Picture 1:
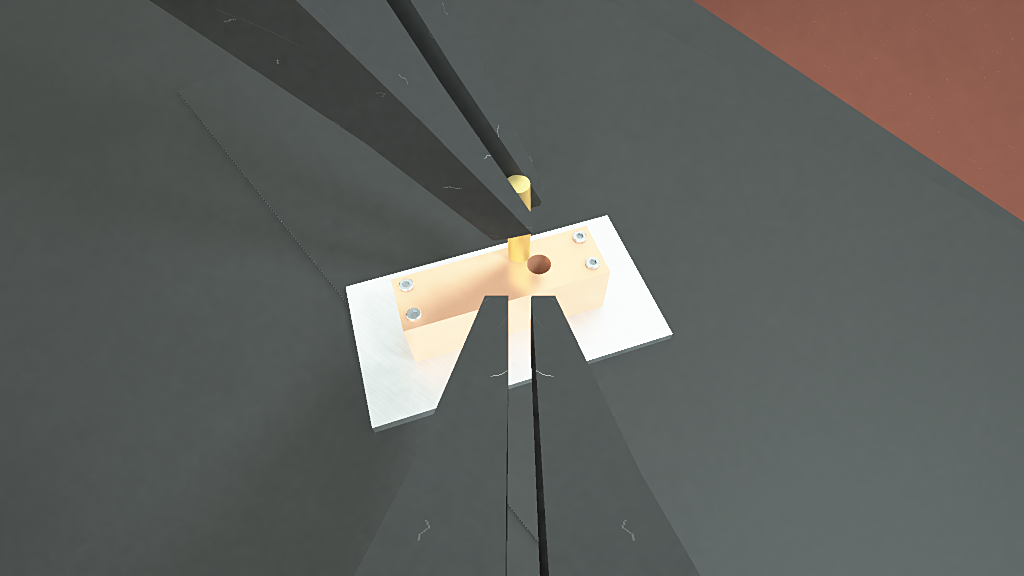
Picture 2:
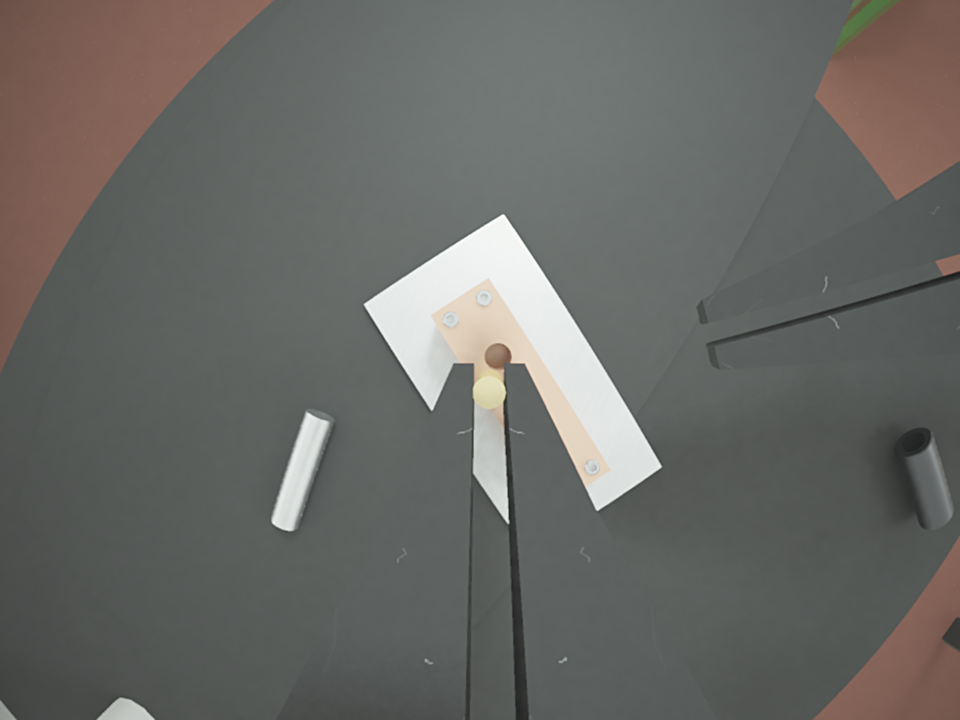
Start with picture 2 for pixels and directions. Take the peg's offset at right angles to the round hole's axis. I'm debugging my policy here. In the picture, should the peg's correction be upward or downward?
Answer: Upward
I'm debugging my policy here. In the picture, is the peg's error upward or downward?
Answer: Downward
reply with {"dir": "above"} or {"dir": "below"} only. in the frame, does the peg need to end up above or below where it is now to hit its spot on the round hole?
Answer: {"dir": "above"}
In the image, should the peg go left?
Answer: No
